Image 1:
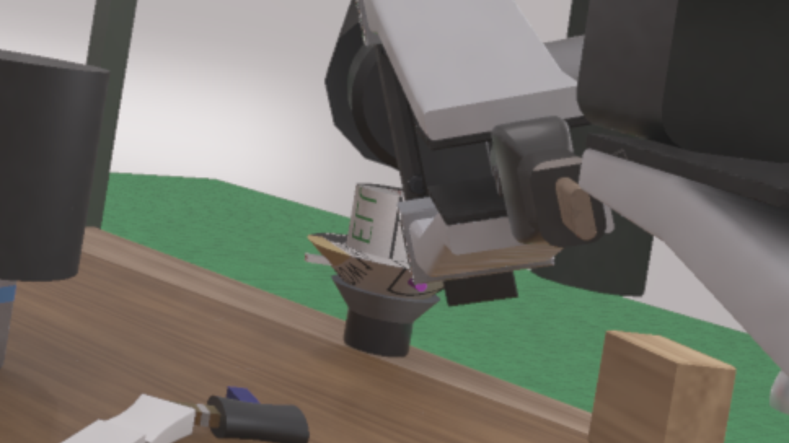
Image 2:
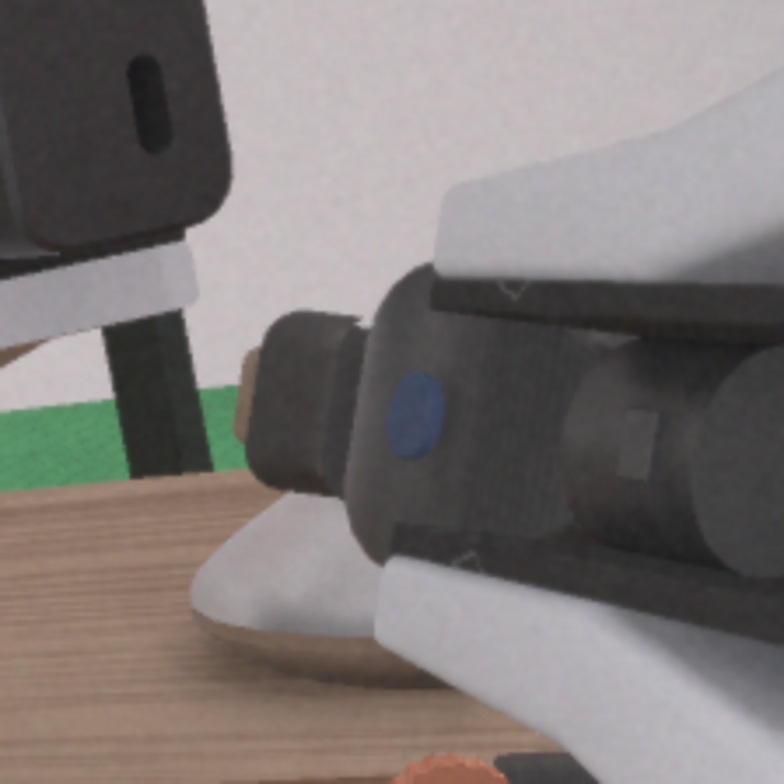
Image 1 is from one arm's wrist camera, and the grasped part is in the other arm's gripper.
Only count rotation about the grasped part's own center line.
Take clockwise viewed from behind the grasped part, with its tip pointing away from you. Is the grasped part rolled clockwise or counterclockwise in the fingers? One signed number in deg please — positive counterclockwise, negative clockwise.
0.0
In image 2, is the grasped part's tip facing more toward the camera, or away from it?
Away
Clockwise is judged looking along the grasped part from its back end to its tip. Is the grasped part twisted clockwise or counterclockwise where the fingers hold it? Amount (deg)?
0.0°
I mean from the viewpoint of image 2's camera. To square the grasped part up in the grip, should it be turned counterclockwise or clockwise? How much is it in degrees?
0.0°
